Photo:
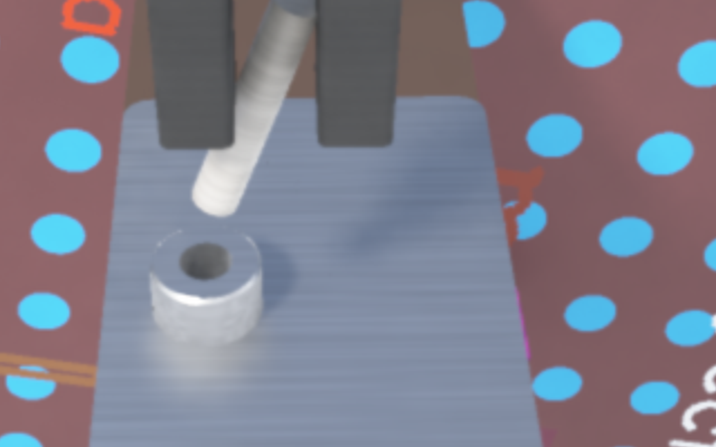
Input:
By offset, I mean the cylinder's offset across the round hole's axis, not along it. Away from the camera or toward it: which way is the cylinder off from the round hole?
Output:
toward

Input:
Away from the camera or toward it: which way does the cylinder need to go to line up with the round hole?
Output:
away

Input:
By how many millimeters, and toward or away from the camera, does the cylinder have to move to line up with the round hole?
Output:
10.8 mm away from the camera.

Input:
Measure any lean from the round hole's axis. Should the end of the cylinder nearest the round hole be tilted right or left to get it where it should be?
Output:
right

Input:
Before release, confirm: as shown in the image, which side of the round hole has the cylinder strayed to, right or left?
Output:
Right
